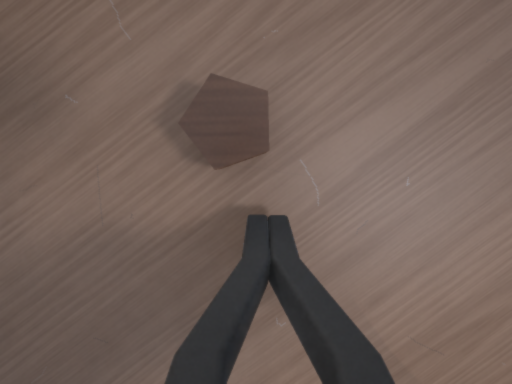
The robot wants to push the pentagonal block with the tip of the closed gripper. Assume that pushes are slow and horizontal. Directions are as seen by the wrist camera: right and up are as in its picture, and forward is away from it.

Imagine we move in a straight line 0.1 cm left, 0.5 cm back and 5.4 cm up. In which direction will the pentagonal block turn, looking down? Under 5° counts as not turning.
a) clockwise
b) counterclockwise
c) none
b

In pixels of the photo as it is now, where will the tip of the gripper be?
[264, 111]

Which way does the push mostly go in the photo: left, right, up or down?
up

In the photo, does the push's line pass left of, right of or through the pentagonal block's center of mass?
Right of it
